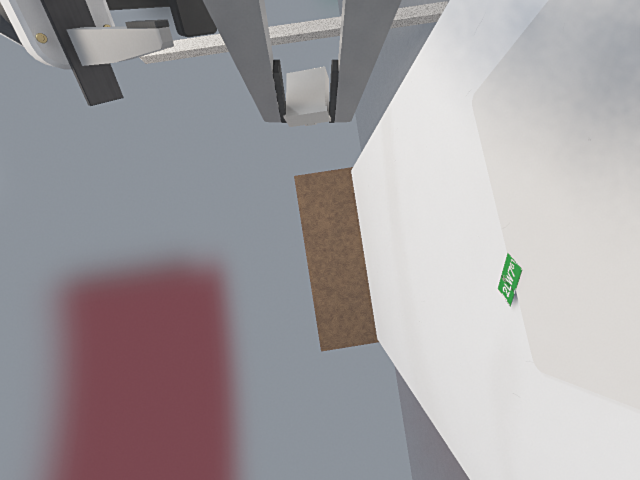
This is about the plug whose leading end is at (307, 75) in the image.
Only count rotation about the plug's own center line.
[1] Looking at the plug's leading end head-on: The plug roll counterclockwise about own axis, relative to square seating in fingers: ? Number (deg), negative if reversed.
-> -14
